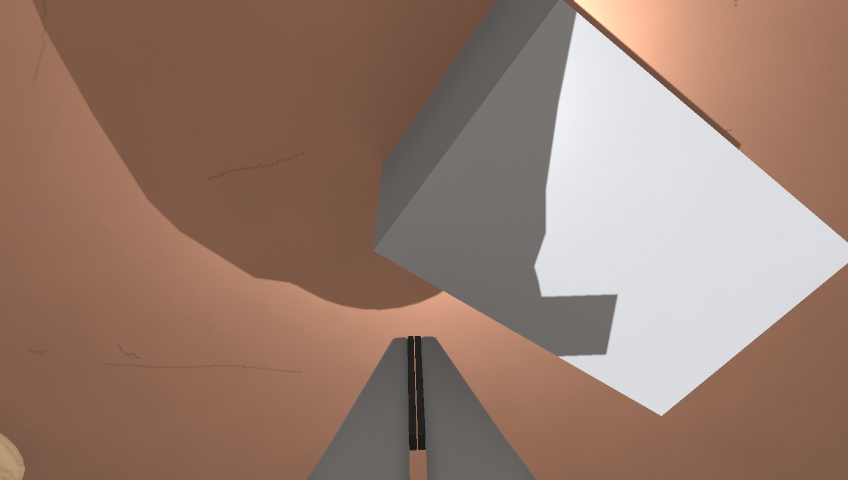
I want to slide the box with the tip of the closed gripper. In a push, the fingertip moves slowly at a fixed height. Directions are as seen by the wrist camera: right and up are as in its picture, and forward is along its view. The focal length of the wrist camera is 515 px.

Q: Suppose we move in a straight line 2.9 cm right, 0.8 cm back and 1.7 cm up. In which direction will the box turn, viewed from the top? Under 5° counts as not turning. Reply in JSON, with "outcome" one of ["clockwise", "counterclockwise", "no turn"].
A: {"outcome": "no turn"}

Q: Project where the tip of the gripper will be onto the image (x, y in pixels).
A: (547, 271)

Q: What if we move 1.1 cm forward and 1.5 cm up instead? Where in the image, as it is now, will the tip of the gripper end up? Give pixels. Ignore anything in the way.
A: (415, 273)

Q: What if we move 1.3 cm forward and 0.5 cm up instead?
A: (415, 311)
